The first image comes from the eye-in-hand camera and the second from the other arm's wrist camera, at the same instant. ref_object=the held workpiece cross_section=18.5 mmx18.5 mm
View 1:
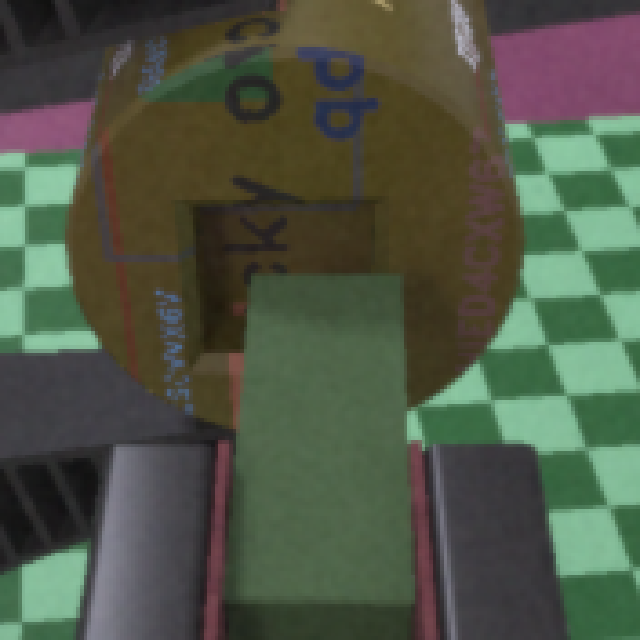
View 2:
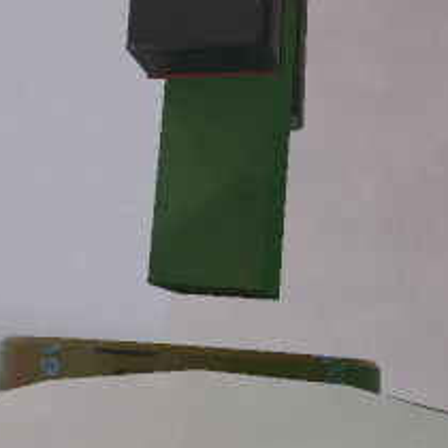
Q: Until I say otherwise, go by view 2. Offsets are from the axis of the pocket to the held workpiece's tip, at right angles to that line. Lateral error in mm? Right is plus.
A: 1 mm
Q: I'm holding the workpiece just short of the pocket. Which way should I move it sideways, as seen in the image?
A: Left.
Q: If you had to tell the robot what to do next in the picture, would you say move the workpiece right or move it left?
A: I'd say move it left.
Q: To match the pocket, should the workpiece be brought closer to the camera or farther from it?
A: Closer
